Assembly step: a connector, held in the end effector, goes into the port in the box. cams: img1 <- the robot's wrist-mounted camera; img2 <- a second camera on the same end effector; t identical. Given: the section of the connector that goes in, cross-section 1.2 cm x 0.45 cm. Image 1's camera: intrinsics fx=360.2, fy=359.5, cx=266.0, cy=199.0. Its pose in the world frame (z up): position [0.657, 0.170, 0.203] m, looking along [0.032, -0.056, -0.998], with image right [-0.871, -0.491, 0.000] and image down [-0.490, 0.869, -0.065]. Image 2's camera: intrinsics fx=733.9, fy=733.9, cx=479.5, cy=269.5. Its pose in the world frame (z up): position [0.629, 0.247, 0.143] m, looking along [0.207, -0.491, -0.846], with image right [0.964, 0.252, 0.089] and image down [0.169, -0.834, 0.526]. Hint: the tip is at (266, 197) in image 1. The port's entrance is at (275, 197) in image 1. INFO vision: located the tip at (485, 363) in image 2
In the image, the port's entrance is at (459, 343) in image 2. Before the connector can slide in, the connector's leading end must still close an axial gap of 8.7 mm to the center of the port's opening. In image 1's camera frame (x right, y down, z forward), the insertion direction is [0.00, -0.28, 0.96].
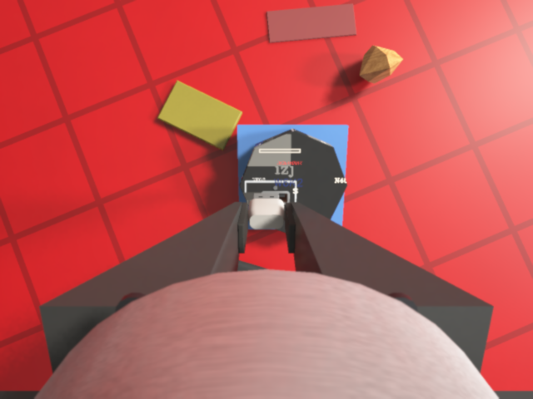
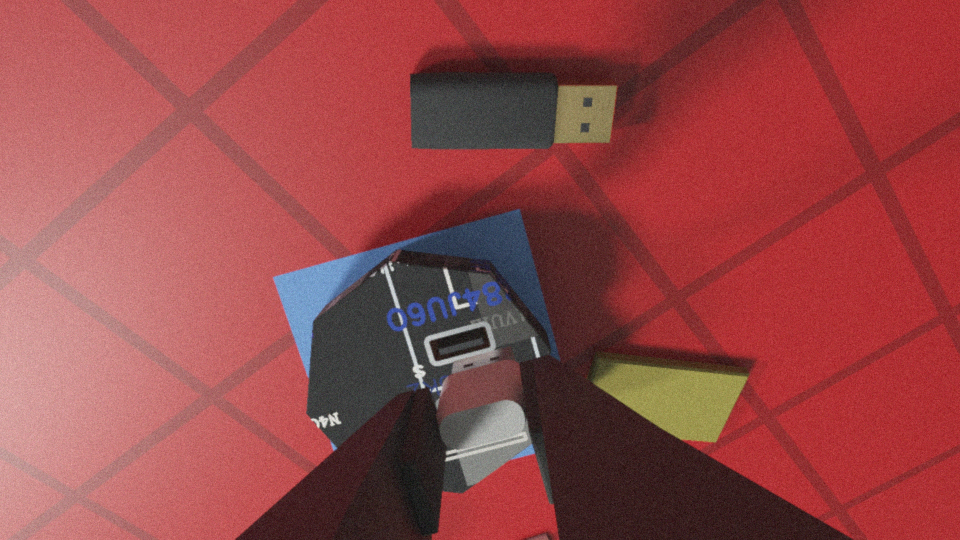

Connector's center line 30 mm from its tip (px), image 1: (266, 220)
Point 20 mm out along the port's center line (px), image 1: (276, 209)
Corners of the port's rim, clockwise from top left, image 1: (263, 193), (287, 193), (287, 202), (263, 202)
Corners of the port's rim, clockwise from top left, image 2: (428, 340), (485, 325), (491, 347), (435, 362)
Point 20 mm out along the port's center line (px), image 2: (456, 378)
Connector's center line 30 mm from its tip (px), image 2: (482, 421)
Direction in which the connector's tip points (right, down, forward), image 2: [0.02, -0.18, 0.98]
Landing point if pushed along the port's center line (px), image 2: (484, 349)
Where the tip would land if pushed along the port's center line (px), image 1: (266, 192)

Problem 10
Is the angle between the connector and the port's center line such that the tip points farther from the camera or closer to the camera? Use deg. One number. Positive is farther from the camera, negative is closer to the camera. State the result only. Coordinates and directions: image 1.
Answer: -2

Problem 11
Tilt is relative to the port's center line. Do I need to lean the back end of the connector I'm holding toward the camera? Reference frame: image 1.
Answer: Yes.

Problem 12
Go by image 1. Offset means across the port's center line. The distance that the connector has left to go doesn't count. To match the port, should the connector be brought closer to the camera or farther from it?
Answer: Farther

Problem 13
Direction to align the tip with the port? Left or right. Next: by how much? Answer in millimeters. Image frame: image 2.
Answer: Left, 5 mm

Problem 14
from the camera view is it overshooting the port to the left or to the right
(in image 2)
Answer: to the right
